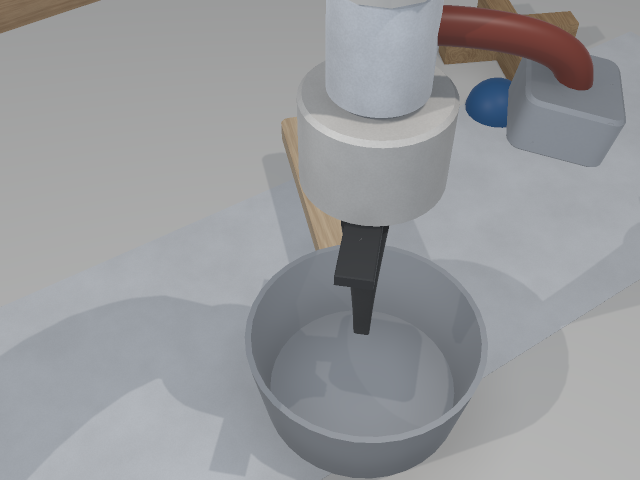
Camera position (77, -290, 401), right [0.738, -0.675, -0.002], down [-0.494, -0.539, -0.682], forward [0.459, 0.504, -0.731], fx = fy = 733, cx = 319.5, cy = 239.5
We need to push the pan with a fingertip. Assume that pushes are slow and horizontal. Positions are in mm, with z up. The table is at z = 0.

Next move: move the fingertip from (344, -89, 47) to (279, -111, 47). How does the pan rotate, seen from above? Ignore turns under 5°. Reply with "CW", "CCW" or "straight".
straight
